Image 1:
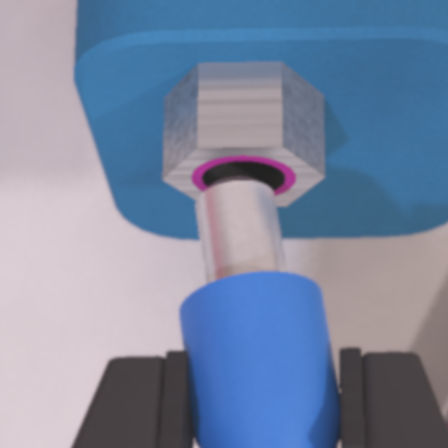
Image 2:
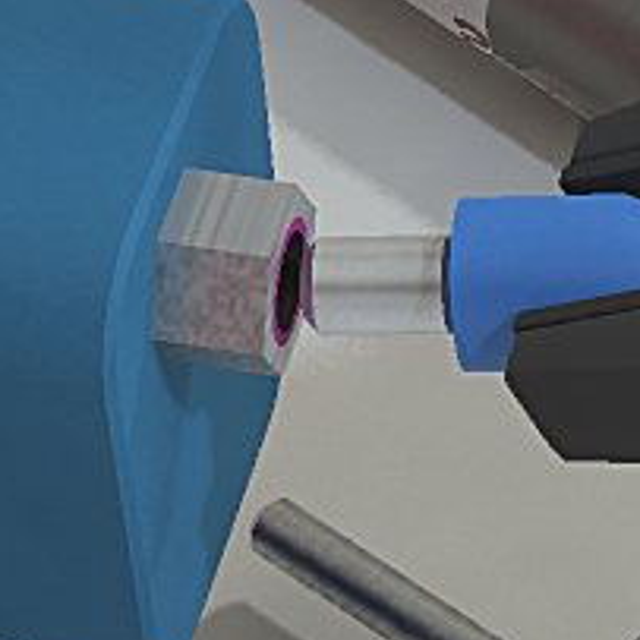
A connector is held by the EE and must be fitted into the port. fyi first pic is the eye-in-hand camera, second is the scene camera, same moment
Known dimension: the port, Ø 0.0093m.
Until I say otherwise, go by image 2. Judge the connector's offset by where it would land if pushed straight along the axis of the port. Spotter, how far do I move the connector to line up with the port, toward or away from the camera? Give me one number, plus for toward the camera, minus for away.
-1 mm

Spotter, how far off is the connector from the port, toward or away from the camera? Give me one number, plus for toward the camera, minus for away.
+1 mm

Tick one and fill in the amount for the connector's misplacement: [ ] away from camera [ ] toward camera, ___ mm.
Toward camera, 1 mm

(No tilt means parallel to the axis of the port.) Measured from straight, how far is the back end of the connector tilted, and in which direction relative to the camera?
2°, away from the camera

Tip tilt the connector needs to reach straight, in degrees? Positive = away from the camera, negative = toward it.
+2°

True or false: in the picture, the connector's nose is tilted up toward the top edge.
False
